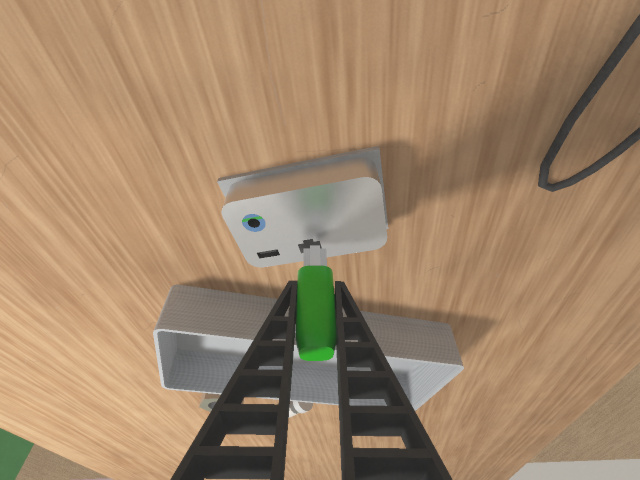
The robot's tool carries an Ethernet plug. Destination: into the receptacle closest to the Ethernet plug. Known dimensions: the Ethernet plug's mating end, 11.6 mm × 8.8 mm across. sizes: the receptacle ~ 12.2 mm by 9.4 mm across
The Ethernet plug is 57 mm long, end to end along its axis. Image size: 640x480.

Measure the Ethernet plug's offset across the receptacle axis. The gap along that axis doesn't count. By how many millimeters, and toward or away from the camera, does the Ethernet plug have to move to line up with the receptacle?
3 mm away from the camera.
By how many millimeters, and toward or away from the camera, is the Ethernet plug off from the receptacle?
3 mm toward the camera.
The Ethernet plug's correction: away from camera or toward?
Away from the camera.
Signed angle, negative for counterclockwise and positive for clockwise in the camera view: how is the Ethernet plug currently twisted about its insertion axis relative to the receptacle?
14°
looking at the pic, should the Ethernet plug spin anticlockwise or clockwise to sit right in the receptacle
anticlockwise
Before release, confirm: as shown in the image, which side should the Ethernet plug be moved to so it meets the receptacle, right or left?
Left
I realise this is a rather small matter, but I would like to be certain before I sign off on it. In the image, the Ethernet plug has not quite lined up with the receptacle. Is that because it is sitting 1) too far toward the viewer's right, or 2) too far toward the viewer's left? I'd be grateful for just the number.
1
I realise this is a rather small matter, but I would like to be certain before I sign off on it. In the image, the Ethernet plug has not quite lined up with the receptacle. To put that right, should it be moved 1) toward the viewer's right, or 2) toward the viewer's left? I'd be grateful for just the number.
2
